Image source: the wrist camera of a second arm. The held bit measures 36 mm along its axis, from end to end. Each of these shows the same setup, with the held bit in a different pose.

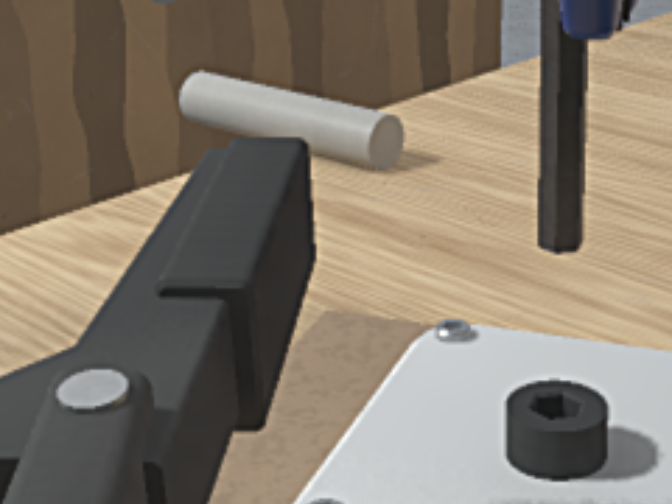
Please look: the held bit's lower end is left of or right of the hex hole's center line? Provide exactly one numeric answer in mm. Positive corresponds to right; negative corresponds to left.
0

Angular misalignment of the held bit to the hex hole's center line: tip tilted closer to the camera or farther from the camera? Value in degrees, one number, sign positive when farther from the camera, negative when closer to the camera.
0

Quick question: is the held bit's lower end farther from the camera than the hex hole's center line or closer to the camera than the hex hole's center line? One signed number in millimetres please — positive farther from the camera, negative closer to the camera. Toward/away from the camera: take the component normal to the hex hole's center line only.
0

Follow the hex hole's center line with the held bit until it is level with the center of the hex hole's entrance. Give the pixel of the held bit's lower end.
(556, 404)

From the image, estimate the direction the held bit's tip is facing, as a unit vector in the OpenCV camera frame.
[0.01, 0.95, 0.33]

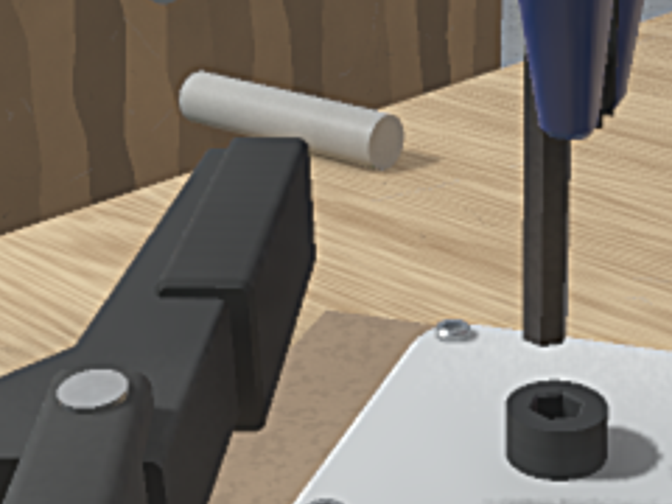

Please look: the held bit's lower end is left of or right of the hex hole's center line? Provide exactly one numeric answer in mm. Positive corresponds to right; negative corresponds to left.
-2

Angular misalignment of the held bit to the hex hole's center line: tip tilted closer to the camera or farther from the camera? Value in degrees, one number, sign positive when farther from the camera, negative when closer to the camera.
0

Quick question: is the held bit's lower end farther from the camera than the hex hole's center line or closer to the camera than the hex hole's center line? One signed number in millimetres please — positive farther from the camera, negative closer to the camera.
-5

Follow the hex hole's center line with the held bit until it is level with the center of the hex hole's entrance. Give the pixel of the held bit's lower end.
(543, 428)

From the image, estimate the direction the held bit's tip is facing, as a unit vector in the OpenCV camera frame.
[0.02, 0.95, 0.33]

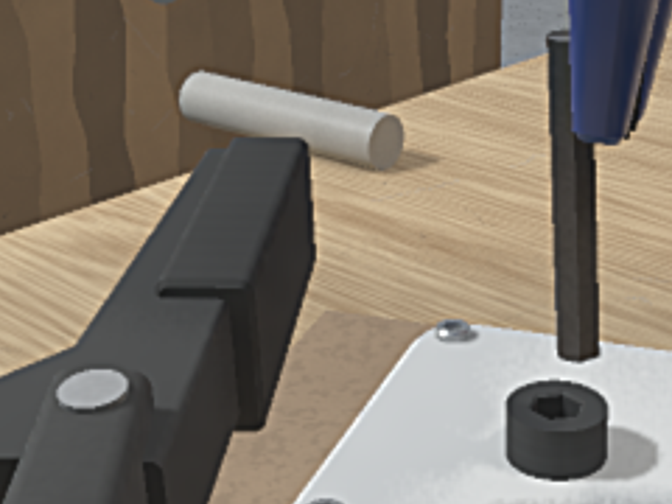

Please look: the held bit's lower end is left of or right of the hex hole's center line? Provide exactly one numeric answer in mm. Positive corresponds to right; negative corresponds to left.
2

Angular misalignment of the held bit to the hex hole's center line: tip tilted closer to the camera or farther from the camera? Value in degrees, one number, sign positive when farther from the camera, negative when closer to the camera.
-3

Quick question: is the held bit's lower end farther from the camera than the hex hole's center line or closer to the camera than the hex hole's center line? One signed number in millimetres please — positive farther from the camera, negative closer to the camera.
-5

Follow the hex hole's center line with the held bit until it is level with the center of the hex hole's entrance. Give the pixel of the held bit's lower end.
(576, 427)

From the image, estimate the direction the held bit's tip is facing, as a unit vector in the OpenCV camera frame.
[0.06, 0.96, 0.26]

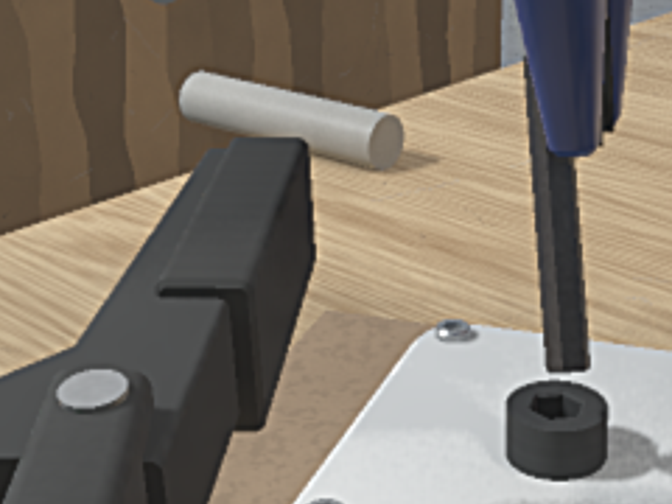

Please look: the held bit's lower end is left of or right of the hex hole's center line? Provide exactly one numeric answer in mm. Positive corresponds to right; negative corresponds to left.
1

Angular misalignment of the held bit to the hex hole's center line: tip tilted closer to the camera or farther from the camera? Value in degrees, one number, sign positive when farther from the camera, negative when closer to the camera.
-23

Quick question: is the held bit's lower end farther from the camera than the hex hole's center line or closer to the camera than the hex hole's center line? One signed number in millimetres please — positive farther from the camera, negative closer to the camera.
-3

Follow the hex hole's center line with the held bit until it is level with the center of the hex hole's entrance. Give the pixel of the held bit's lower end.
(567, 420)

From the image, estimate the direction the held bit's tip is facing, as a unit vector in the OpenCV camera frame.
[0.07, 0.99, -0.09]

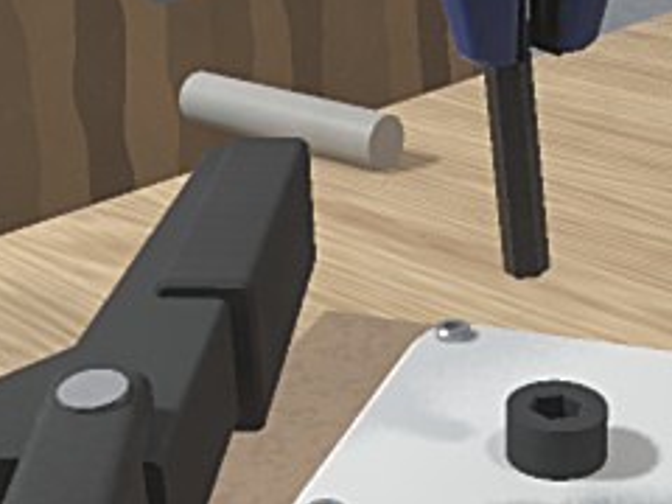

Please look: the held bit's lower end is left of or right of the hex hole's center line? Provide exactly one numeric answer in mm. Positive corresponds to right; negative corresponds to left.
-4

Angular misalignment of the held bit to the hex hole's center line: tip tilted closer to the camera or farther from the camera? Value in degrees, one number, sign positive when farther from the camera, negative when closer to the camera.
-3

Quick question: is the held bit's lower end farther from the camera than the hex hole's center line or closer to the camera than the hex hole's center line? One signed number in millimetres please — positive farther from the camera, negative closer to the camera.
1

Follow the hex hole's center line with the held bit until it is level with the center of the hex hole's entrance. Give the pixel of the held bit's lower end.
(525, 401)

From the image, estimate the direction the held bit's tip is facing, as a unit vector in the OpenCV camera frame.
[0.11, 0.96, 0.27]
